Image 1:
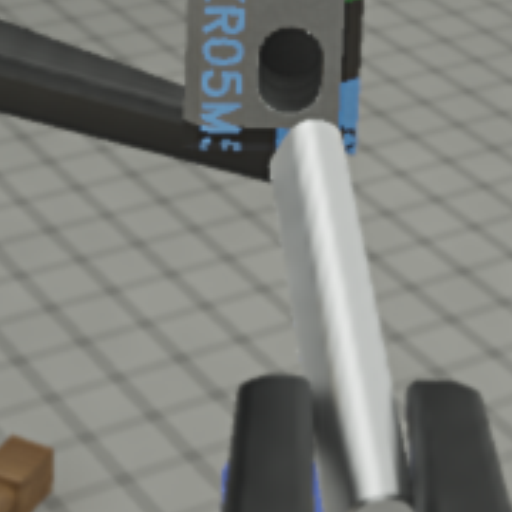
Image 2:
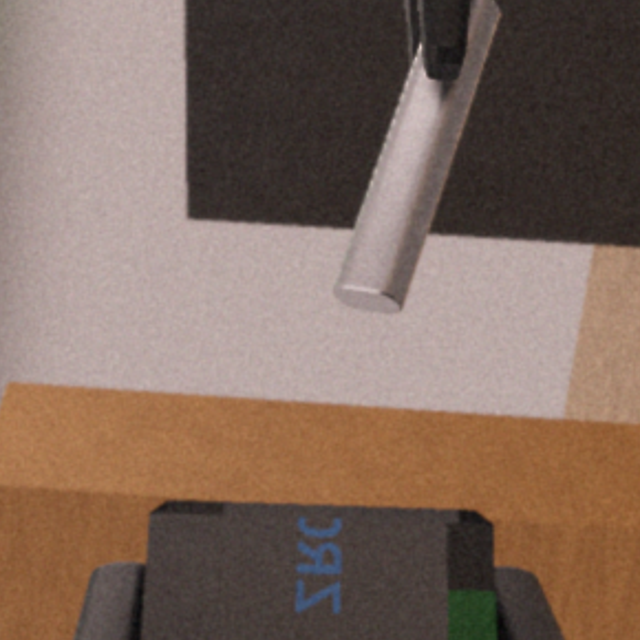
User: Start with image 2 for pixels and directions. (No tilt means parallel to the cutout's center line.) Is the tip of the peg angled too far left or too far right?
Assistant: Too far left
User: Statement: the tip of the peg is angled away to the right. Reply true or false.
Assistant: false
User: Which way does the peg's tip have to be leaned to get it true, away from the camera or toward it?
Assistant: Away
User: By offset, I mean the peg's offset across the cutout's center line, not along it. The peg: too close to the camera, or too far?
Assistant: Too far
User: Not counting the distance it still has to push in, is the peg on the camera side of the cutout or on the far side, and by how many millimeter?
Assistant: On the far side, 1.2 mm.
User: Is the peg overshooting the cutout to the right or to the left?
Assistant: left
